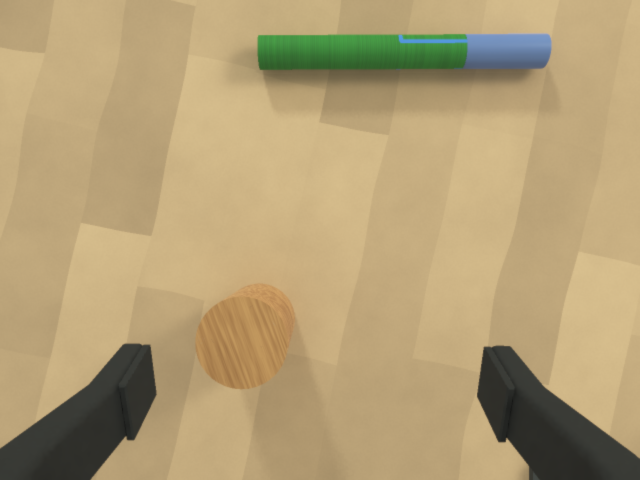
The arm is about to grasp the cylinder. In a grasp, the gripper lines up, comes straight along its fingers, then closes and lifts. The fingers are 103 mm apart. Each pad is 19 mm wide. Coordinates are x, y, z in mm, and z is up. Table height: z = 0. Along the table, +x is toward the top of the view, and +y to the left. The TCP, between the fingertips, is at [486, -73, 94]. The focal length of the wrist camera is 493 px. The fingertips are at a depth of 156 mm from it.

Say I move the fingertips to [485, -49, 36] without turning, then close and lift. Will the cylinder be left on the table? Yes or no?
No
